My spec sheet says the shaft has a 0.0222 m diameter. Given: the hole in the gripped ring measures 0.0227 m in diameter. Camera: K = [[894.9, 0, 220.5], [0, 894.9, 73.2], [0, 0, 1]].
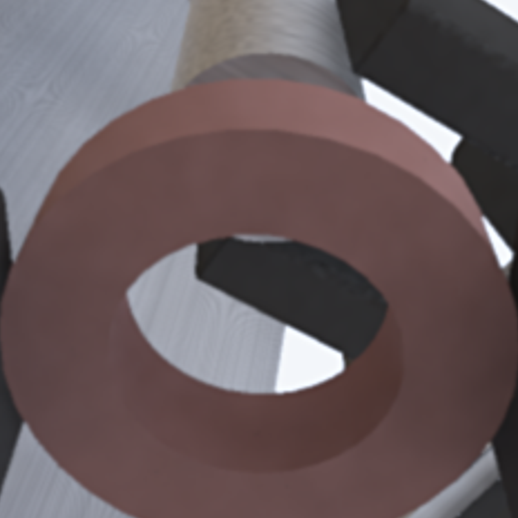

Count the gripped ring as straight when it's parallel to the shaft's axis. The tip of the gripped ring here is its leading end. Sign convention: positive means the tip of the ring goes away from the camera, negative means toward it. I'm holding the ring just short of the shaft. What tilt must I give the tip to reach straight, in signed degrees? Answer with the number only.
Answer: -2
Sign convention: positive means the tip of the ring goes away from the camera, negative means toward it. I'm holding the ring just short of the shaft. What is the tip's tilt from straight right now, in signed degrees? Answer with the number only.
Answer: 2
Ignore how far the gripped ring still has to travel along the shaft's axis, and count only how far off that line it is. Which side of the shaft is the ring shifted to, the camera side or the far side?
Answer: The far side, 3.2 mm.
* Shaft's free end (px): [266, 152]
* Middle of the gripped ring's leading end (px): [257, 289]
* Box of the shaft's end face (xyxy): [160, 53, 375, 241]
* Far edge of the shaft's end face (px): [265, 241]
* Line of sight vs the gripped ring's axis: 36°
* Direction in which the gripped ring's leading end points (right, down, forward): [0.06, -0.38, 0.92]
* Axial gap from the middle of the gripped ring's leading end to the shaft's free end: 18.0 mm
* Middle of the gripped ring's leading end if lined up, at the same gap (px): [265, 258]
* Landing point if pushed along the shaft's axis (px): [259, 178]
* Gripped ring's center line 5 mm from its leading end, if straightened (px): [256, 328]
